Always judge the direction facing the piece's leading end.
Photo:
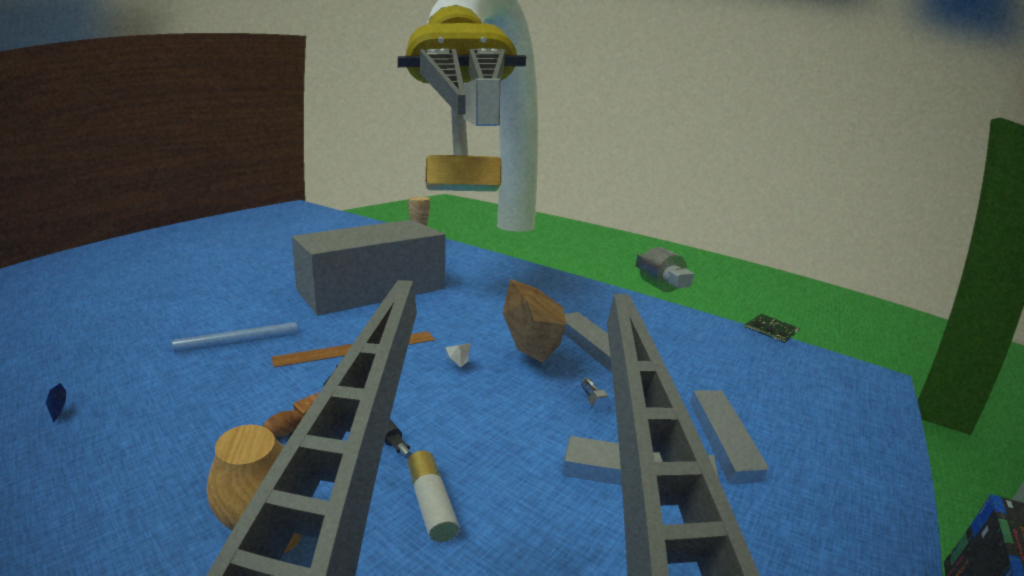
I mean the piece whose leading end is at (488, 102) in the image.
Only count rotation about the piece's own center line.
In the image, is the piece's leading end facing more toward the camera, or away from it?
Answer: toward

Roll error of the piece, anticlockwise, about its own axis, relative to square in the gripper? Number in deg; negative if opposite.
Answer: 0
